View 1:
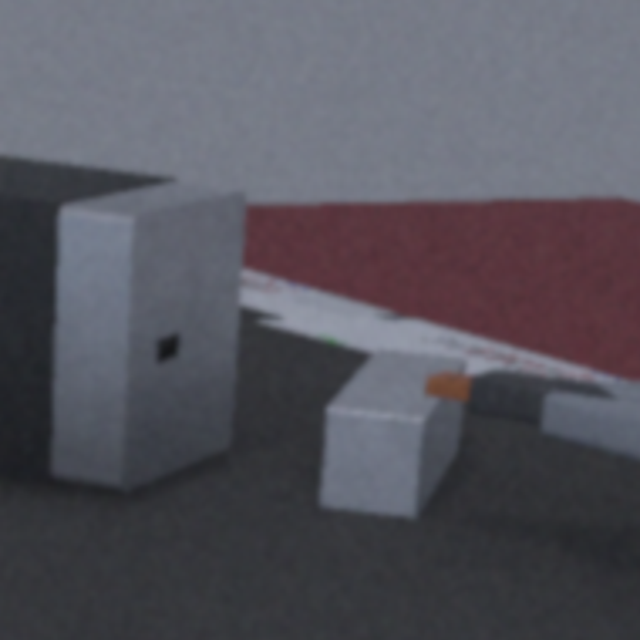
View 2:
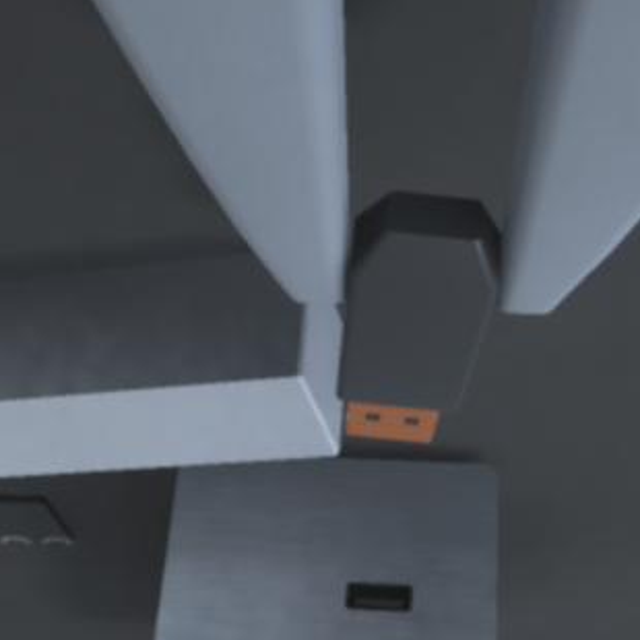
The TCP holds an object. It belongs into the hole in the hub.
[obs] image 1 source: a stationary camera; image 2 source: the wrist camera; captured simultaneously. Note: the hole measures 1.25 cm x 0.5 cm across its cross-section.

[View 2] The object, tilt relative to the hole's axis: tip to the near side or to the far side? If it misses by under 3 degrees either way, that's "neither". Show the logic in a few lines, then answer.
If it were straight, the object would be seen about 31° from end-on
It's seen about 30° from end-on
Its back end leans 31 - 30 = 1° to the near side, so its tip points to the far side
So: neither
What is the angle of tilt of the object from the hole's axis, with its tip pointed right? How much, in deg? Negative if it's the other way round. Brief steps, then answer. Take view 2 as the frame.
Tip at x=388, y=425
30 mm back along its center line: x=417, y=296
If it were straight, that would be at x=392, y=291
The difference has a component of 24.6 px right
At about 8.72 px/mm, that's 24.6 / 8.72 = 2.8 mm
Its back end leans asin(2.8 / 30) = 5° that way, so its tip points left
So: -5
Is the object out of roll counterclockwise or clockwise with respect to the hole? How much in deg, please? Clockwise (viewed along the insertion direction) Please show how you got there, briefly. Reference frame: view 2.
Across its tip, its midline runs from x=346, y=420 to x=431, y=429
Matched to the hole, that would run from x=346, y=421 to x=431, y=429
So it's rolled about 1° clockwise
So: clockwise, 1 degree
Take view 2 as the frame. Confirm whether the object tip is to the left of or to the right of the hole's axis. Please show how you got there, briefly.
Tip at x=388, y=425, hole at x=378, y=597
Gap along the axis ≈ 70.5 mm
Pushed straight in, it lands at x=384, y=604
Its miss has a component of 5.4 px right
Scale that way ≈ 4.96 px/mm
Offset = 5.4 / 4.96 = 1.1 mm
So: right
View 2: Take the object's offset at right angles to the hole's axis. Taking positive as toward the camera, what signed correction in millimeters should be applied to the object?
-1.6 mm
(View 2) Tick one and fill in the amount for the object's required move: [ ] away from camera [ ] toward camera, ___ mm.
Away from camera, 1.6 mm
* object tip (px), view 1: x=435, y=383
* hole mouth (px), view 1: x=168, y=348
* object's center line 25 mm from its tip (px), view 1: x=531, y=397
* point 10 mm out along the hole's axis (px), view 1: x=204, y=353
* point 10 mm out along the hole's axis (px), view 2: x=379, y=578
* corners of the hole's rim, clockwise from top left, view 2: x=348, y=584, x=410, y=587, x=409, y=610, x=347, y=607
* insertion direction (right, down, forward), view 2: [0.04, 0.40, 0.92]
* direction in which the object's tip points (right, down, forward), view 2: [-0.06, 0.37, 0.93]
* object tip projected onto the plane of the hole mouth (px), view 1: x=166, y=341
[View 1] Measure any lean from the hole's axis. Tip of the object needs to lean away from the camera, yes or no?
No
